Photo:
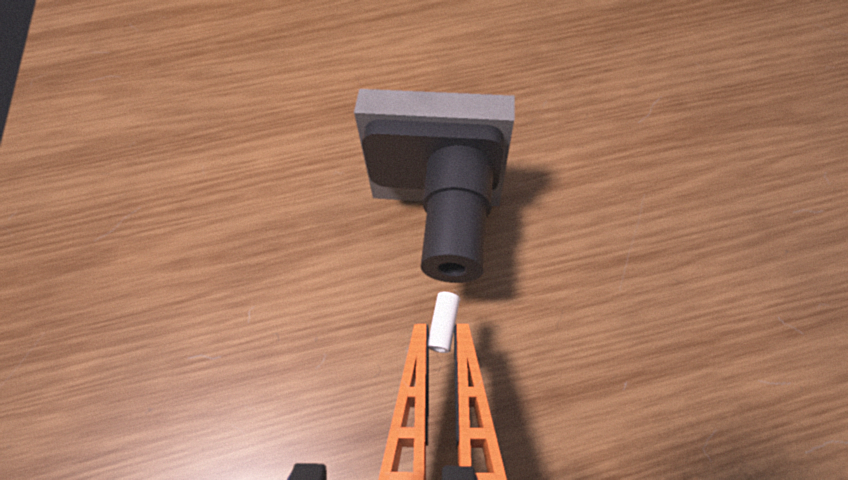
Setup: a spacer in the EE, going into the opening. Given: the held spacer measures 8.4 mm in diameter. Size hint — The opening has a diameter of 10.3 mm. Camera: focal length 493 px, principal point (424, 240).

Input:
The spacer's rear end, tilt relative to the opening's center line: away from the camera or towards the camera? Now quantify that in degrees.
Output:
2.1° away
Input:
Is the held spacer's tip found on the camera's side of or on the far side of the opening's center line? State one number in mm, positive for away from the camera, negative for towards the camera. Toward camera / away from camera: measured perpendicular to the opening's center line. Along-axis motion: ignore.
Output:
-1.0
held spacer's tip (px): (448, 296)
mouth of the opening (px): (451, 269)
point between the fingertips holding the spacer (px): (441, 329)
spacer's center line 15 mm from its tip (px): (441, 335)
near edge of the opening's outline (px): (452, 263)
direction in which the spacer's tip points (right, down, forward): [0.21, -0.87, 0.45]
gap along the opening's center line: 11.8 mm
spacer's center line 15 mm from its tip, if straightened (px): (445, 335)
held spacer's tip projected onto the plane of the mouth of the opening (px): (451, 268)
